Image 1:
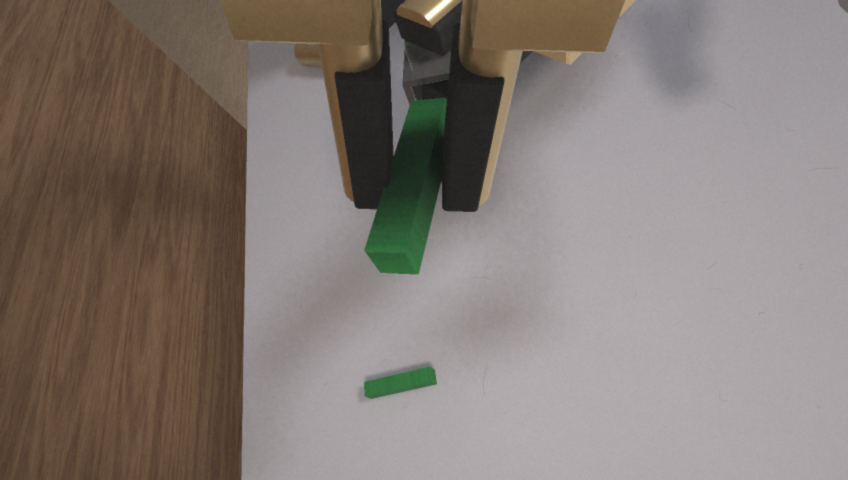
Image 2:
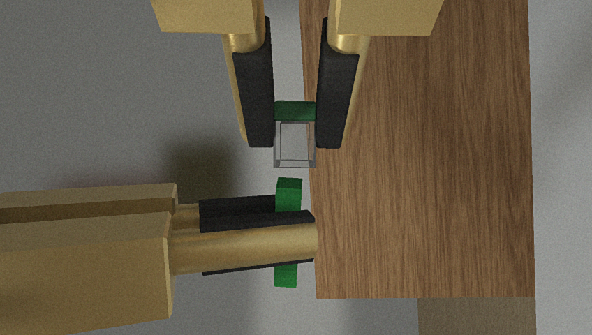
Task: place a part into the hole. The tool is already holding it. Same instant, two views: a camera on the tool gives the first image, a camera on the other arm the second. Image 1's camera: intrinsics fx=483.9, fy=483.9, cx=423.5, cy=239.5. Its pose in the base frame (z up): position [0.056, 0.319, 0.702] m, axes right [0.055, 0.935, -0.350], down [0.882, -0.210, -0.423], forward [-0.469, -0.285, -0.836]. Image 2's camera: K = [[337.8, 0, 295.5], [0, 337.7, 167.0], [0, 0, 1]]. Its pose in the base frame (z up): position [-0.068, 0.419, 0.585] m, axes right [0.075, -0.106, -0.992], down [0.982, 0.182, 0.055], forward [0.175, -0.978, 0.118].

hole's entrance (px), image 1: (434, 98)
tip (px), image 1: (433, 112)
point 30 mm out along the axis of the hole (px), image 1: (434, 178)
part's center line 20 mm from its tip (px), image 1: (418, 166)
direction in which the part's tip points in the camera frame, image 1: [0.20, -0.84, 0.51]
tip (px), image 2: (289, 182)
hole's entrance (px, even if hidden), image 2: (294, 163)
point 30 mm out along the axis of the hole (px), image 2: (293, 235)
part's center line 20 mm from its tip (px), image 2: (287, 225)
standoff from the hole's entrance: 7.8 mm
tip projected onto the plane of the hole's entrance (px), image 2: (289, 163)
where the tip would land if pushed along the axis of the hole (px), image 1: (433, 93)

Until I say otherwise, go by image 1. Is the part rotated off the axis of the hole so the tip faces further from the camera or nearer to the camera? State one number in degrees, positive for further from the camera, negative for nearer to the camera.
-1

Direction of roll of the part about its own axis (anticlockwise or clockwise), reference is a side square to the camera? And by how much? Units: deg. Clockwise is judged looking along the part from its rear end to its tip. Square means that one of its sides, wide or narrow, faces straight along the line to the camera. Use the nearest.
27° anticlockwise

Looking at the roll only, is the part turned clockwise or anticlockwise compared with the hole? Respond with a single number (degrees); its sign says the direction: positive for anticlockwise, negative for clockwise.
2

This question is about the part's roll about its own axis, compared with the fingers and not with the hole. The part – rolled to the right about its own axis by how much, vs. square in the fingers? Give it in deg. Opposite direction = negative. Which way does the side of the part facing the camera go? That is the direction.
-19

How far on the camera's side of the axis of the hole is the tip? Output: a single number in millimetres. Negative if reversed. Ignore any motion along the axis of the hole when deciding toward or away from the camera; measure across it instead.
1.8

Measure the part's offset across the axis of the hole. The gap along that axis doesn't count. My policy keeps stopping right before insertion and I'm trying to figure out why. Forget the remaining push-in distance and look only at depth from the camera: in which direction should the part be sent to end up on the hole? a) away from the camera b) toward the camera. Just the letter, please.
a

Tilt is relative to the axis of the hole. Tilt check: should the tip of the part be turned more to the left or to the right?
left
